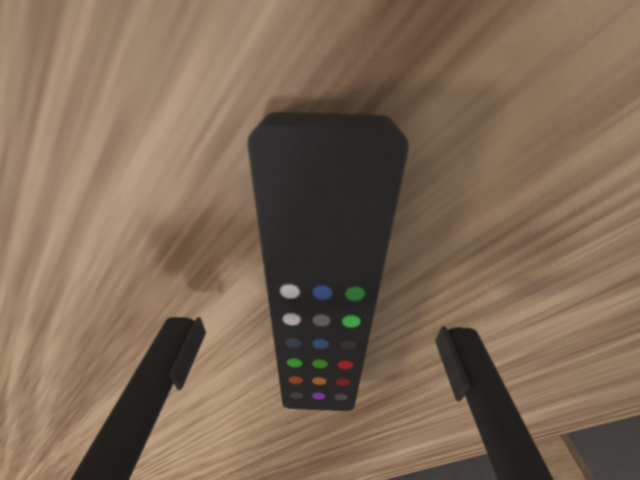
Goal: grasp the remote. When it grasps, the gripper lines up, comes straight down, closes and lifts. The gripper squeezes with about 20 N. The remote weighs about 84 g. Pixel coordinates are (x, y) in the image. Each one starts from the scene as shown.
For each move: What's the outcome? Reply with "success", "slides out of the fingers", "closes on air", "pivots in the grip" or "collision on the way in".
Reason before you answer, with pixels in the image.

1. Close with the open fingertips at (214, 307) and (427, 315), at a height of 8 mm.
Way in: clear.
The fingers overlap it by 9 mm from their tips.
Width at the pads: 40 mm
Once gripped, the pads press on it head-on.
Weight: about 84 g
Center of mass: (321, 310), 1 mm horizontally from the middle of where it's gripped
The pads can hold that.
Answer: success

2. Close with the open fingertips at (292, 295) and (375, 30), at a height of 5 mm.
Way in: a finger hits the remote at (282, 336).
Answer: collision on the way in
